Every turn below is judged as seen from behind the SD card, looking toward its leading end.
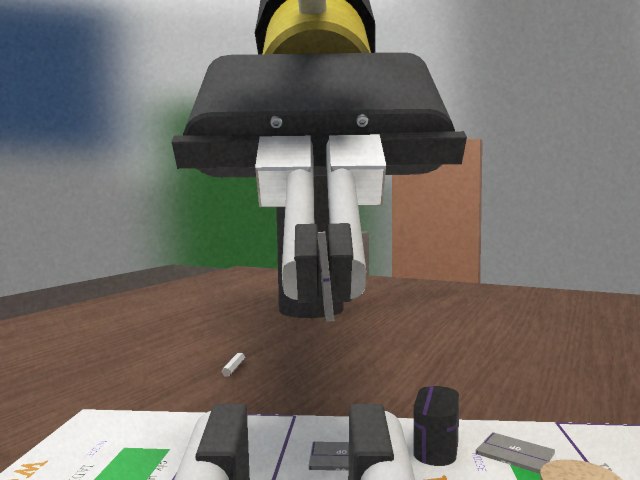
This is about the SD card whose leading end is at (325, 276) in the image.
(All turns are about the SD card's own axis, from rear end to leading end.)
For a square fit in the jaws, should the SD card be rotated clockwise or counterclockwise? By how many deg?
5° counterclockwise
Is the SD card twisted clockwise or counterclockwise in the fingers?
clockwise
